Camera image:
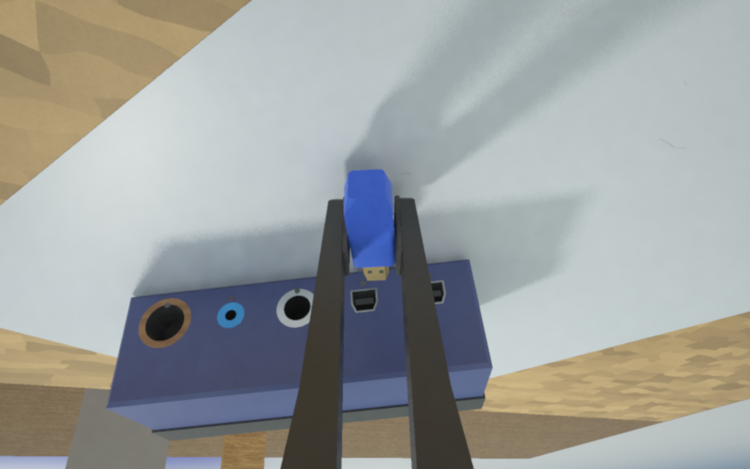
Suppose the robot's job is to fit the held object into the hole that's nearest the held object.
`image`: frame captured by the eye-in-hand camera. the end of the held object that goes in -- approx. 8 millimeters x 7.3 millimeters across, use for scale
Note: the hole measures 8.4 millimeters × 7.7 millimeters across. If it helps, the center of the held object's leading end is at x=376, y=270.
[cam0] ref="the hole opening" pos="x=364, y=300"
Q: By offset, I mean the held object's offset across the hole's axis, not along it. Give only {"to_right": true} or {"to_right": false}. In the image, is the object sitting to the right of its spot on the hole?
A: {"to_right": true}

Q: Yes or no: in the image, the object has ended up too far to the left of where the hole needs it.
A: No

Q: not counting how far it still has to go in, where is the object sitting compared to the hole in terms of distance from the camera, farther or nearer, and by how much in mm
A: nearer, 2 mm

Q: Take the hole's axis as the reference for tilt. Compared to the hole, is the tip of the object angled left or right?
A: Left.
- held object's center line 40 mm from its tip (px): x=367, y=190
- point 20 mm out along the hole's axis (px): x=357, y=273
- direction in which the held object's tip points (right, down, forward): [0.06, 0.55, 0.83]
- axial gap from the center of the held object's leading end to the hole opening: 22 mm
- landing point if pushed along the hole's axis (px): x=382, y=301
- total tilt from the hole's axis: 2°
